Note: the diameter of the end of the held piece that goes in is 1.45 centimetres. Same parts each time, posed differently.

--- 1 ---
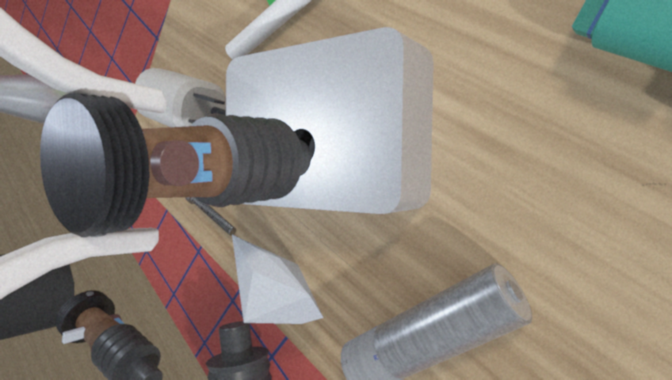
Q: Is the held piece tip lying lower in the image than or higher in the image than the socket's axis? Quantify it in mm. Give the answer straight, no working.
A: Lower, 4.3 mm
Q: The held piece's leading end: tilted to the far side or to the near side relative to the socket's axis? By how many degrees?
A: Far side, 0.5°
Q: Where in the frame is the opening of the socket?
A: (300,147)
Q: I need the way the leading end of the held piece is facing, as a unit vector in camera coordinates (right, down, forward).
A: [0.57, -0.08, 0.82]

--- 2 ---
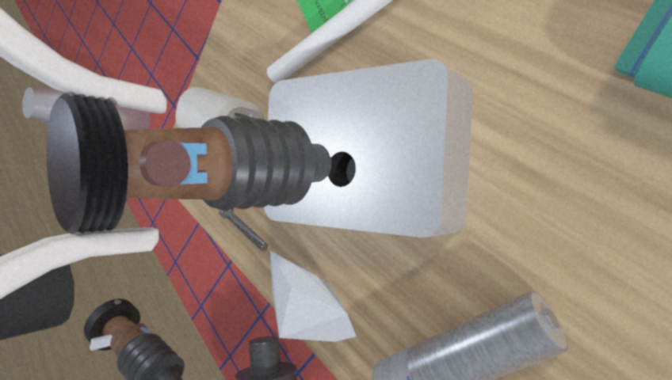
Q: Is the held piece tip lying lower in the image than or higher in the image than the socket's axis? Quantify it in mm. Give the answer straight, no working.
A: Higher, 1.4 mm
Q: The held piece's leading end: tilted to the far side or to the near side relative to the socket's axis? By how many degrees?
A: Near side, 9.0°
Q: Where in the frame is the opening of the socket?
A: (341,169)
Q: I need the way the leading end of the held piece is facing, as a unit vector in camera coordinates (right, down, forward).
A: [0.71, -0.05, 0.70]

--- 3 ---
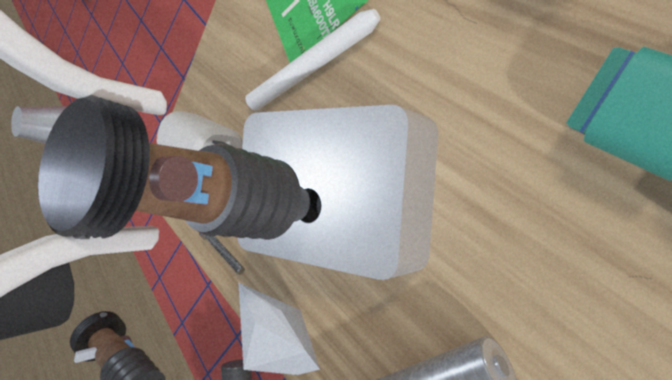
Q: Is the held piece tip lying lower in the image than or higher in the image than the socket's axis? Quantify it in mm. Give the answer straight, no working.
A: Higher, 0.8 mm
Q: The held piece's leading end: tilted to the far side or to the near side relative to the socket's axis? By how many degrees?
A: Far side, 2.8°
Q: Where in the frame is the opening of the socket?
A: (307,205)
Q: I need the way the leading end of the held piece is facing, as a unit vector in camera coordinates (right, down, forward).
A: [0.56, 0.14, 0.82]

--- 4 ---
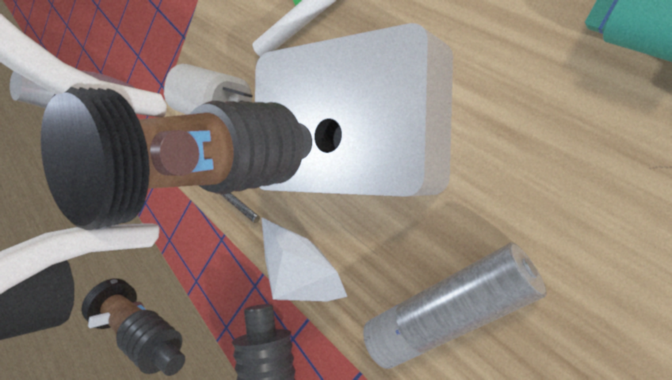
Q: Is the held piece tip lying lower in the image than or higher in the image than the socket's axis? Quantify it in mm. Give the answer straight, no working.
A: Lower, 3.7 mm
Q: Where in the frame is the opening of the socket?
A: (327,135)
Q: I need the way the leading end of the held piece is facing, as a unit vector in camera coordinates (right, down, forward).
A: [0.58, -0.14, 0.80]
